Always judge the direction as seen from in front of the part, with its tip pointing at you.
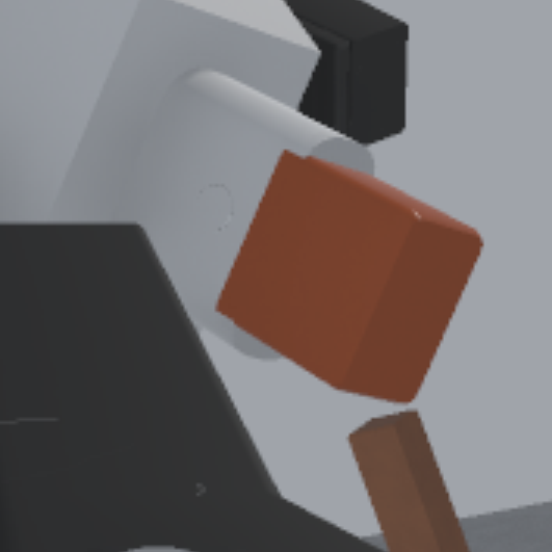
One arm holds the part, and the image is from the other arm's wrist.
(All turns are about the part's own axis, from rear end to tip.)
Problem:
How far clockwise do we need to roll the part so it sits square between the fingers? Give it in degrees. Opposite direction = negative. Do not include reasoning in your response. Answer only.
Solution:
-31
